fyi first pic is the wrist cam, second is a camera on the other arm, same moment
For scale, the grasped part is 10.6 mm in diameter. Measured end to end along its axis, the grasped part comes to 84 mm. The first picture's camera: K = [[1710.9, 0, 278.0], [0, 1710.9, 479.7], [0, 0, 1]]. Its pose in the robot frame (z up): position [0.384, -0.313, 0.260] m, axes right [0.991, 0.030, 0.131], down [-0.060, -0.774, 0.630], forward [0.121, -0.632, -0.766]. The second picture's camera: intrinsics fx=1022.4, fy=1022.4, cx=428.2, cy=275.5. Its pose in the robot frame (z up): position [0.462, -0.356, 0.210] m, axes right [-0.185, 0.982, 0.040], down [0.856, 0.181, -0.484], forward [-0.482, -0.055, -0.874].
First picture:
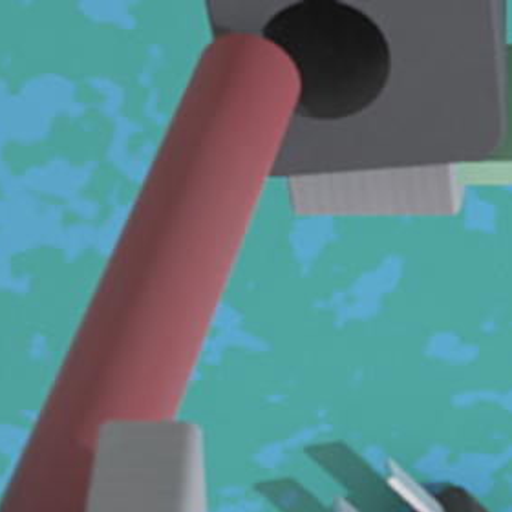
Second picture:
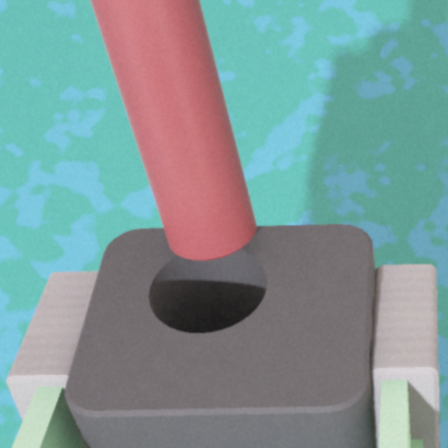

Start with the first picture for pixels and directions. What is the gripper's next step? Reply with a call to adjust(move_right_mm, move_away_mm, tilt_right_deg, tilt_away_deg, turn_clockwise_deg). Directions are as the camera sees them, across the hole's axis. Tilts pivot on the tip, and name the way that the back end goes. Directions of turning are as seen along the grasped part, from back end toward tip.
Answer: adjust(6.8, -2.3, 8, -8, 0)
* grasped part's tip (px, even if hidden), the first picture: (250, 73)
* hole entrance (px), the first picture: (322, 61)
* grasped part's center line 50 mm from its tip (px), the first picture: (93, 449)
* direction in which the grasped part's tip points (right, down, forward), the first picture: [0.25, -0.76, 0.60]
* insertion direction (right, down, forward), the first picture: [0.10, -0.70, 0.70]
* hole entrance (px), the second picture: (208, 287)
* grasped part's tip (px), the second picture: (214, 237)
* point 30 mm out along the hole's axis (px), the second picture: (151, 74)
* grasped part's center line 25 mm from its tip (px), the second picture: (158, 44)
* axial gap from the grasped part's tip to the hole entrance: 1.0 mm
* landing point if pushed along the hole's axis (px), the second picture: (215, 243)
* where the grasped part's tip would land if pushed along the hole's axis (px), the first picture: (251, 68)
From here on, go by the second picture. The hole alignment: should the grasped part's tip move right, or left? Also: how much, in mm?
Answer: left, 2.1 mm
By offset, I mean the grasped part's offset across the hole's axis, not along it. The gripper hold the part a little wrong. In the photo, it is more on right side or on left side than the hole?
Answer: Right side
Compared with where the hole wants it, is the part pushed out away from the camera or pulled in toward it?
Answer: Pushed out
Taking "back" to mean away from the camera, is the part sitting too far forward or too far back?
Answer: too far back
